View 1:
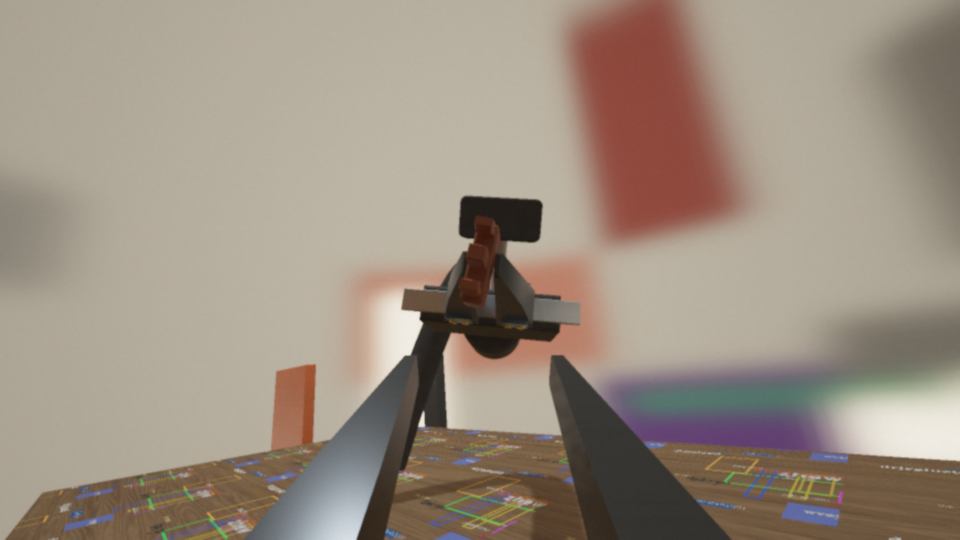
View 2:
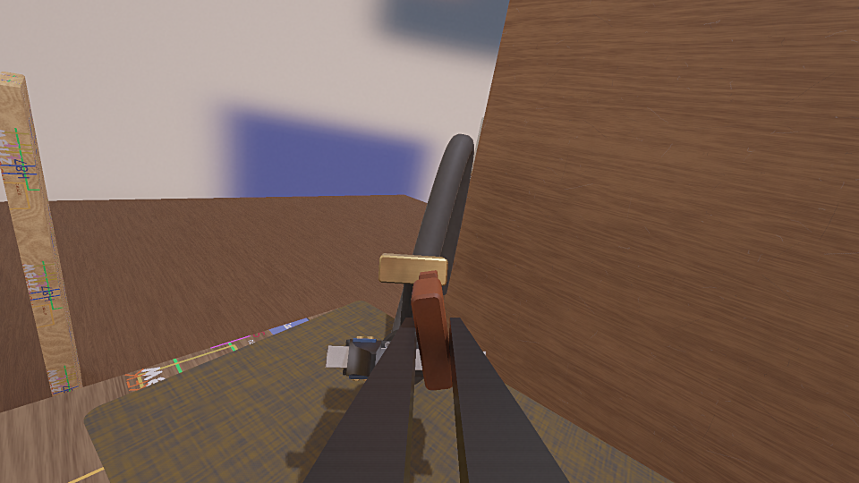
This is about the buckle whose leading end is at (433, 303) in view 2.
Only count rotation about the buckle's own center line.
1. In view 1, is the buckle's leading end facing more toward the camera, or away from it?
toward

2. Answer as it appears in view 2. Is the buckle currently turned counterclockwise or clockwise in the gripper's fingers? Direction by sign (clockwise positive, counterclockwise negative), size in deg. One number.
-8
